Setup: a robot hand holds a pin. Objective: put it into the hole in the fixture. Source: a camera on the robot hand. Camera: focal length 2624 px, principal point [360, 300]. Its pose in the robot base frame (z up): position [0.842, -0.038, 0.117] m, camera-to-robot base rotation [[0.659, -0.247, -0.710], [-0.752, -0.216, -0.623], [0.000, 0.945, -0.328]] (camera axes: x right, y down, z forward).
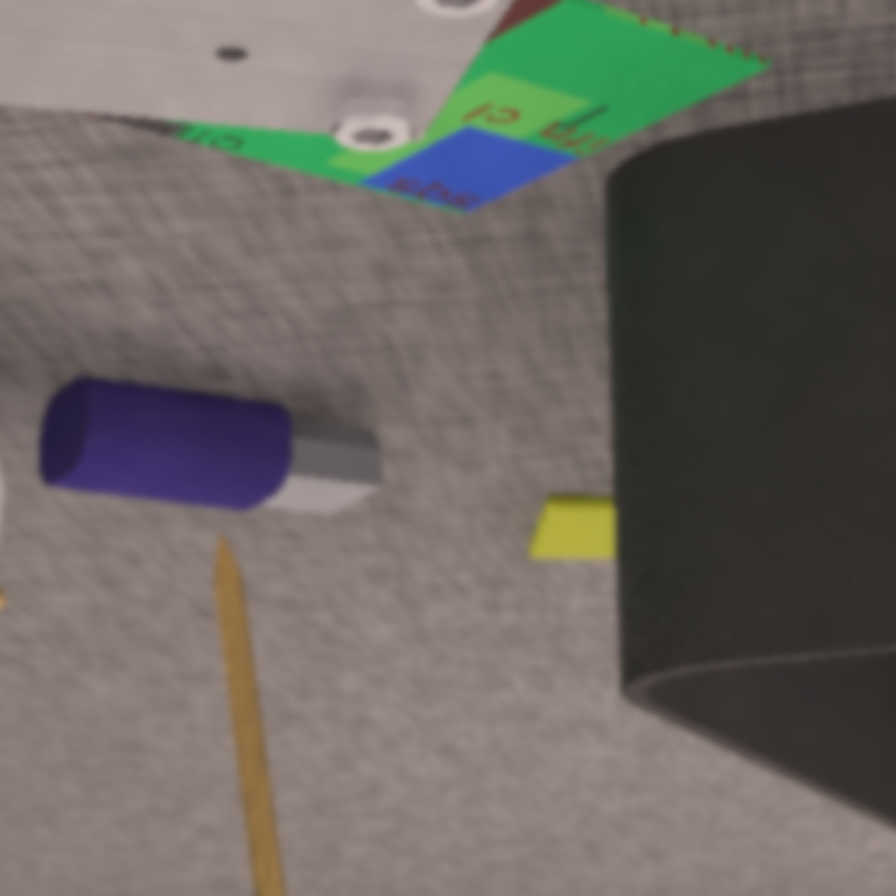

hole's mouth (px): [231, 54]
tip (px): [221, 535]
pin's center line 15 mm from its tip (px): [248, 733]
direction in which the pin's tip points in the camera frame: [-0.15, -0.92, 0.36]
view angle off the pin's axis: 74 degrees
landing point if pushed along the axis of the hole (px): [230, 74]
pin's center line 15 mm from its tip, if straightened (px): [218, 737]

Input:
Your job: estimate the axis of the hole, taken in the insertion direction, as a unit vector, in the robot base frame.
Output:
[0.00, 0.00, -1.00]

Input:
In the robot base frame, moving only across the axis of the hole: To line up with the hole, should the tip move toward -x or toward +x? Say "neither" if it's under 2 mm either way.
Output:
+x

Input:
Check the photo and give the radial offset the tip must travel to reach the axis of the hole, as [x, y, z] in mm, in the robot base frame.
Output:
[3.1, 2.3, 0.0]

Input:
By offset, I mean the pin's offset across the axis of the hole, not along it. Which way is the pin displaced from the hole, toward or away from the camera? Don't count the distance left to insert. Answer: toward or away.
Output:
away

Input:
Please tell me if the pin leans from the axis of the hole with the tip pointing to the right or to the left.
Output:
left

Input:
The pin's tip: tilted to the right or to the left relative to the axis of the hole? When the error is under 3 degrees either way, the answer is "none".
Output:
left
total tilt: 9 degrees
